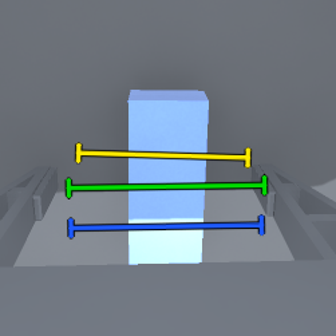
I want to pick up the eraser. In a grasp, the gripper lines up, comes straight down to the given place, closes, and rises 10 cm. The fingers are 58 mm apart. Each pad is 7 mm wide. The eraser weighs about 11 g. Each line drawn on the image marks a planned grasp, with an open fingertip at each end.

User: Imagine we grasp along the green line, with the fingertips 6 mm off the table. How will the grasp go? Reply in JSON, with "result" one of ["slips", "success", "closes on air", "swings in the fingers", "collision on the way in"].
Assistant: {"result": "success"}
